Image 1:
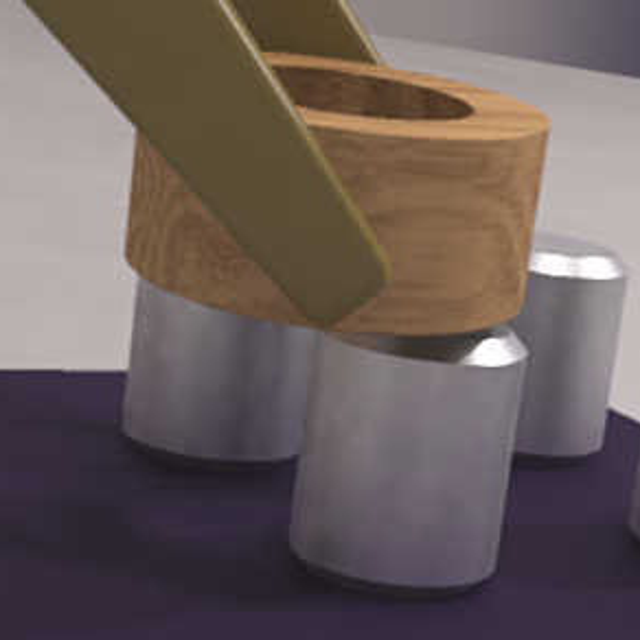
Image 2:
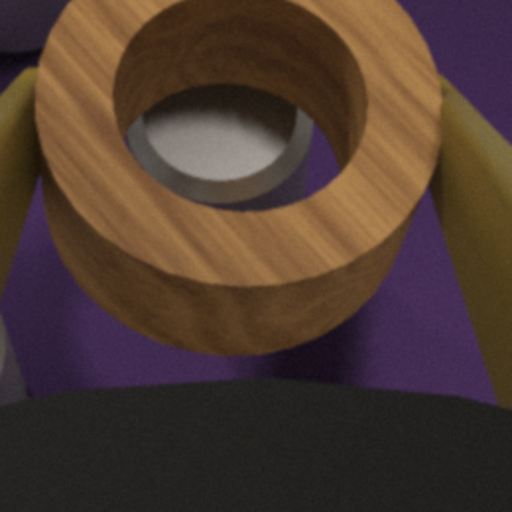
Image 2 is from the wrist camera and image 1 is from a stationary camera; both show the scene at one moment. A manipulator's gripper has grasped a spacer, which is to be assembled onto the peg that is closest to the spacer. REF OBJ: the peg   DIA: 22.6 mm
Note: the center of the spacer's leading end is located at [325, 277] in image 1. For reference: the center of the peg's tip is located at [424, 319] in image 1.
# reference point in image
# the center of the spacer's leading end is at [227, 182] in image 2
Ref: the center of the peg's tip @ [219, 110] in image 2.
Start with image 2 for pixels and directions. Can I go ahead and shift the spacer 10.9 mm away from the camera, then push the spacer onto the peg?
Not yet. Tilt the spacer's upper end 4 degrees left, pivoting on its bottom. Then make that move, and slide it straight on.
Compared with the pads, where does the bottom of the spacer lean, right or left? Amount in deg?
Left, 4 degrees
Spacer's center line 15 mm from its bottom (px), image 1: [342, 137]
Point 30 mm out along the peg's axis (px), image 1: [464, 32]
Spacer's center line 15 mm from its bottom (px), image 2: [237, 118]
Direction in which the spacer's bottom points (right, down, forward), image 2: [-0.08, 0.49, 0.87]
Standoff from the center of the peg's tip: 2.8 mm
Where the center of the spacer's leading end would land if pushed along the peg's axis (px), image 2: [227, 192]
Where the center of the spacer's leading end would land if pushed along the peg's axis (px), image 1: [322, 303]
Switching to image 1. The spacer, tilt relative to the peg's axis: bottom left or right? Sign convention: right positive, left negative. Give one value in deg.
0
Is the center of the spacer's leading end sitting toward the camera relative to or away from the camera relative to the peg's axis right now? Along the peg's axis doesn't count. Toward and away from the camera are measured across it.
Away
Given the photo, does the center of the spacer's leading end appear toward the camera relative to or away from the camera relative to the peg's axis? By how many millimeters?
Away, 1.0 mm
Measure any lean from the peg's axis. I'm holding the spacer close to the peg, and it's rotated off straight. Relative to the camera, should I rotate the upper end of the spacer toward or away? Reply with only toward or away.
away
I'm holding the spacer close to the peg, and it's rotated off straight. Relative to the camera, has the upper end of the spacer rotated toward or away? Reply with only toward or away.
toward
